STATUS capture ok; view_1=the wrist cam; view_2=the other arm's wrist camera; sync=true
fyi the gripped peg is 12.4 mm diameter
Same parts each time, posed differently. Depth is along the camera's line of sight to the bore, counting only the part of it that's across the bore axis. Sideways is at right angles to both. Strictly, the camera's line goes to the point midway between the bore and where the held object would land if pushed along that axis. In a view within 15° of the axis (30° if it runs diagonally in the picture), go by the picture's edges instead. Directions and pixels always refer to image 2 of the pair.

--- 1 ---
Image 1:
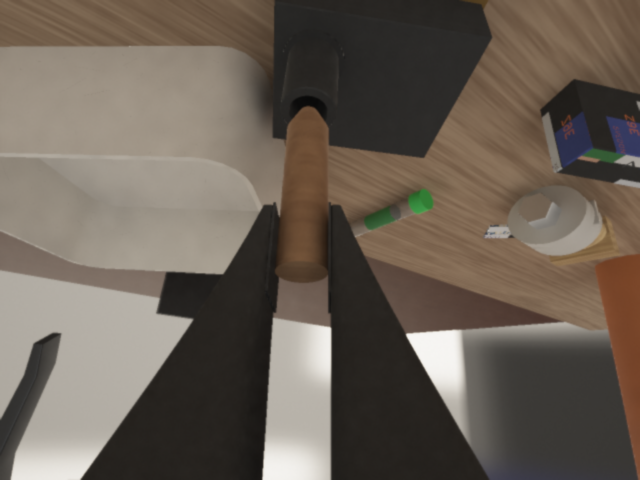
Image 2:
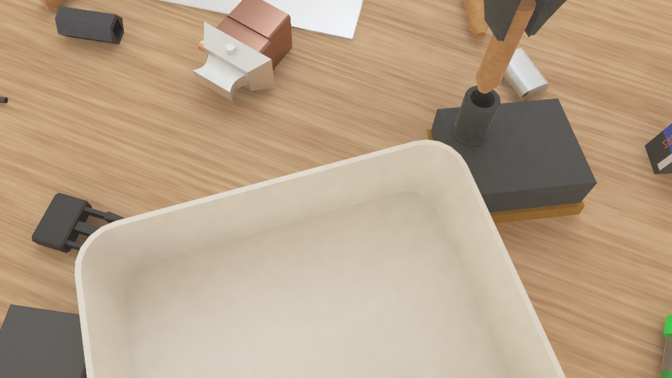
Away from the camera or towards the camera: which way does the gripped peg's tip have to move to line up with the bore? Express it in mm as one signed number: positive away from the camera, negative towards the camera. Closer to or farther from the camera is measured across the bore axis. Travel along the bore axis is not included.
-2.3
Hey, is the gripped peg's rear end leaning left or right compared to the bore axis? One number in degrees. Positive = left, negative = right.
-2
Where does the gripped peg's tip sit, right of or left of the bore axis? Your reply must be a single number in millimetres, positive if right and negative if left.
-1.3
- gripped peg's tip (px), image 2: [483, 89]
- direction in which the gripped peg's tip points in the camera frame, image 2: [-0.06, 0.53, 0.84]

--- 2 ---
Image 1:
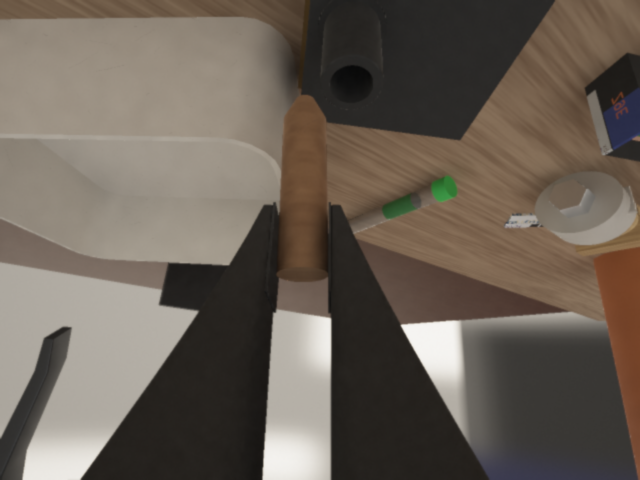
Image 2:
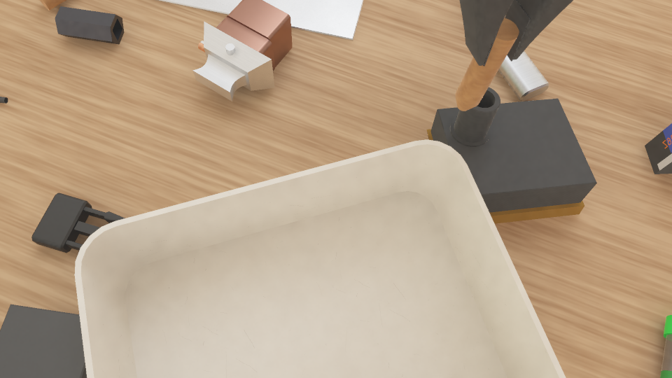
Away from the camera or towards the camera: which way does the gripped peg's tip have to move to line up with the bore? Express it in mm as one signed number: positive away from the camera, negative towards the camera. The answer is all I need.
11.7
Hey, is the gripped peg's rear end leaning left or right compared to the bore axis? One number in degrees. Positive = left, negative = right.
-6
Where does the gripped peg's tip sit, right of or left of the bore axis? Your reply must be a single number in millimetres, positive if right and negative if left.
-7.8
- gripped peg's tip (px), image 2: [462, 106]
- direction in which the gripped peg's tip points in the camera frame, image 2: [-0.10, 0.46, 0.88]

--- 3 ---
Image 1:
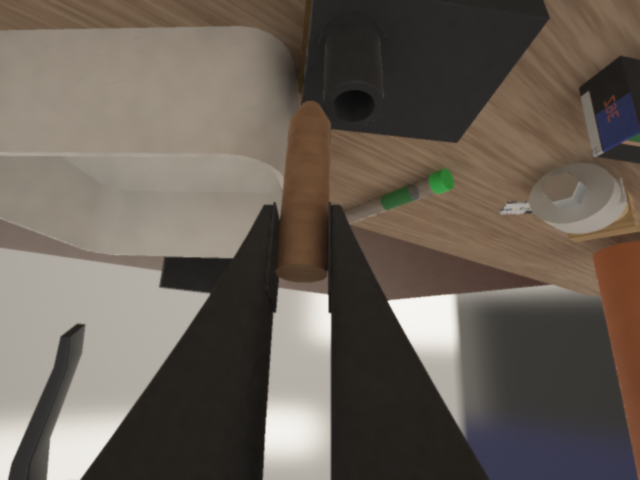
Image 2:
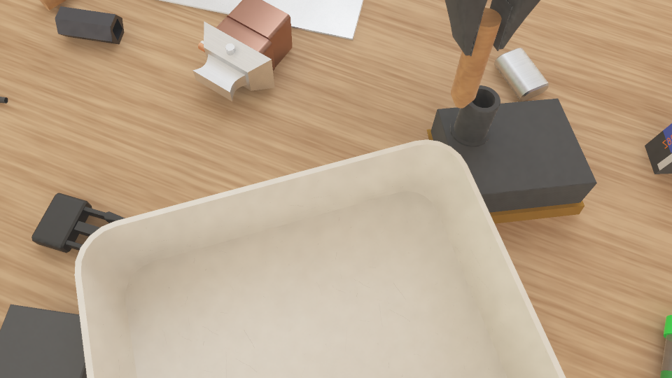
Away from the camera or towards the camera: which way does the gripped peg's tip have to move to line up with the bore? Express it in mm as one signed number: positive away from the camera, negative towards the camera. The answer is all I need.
8.5
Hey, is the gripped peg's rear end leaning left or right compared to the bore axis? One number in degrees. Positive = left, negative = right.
2
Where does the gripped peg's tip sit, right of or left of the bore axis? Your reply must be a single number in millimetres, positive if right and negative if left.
-9.6
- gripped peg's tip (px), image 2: [460, 103]
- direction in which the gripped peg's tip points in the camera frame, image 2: [-0.01, 0.55, 0.83]
